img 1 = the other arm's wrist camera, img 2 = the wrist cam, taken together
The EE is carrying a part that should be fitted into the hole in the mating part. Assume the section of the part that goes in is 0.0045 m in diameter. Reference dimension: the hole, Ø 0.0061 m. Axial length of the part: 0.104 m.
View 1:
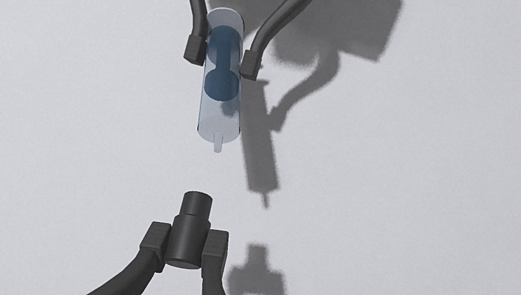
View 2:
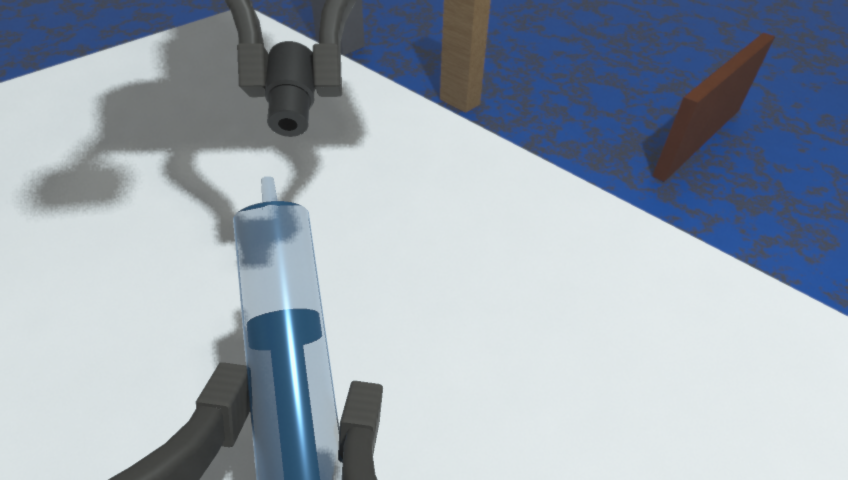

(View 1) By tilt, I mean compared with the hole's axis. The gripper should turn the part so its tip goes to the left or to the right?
So the tip goes to the left.
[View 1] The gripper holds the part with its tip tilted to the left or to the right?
The tip is tilted to the right.
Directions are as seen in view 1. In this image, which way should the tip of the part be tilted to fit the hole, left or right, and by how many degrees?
Left, 6.9 degrees
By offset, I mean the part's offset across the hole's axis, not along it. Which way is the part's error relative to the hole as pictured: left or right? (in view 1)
Right
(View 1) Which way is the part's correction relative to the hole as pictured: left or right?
Left
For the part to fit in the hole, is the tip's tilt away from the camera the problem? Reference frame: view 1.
No
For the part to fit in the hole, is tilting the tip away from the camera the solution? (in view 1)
Yes
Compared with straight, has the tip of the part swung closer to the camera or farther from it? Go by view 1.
closer
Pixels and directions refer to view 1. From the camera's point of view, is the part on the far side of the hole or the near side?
The near side
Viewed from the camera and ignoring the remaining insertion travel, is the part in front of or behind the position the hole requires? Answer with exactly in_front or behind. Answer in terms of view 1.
in_front
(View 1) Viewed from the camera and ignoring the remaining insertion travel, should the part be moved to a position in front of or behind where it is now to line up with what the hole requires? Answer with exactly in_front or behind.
behind
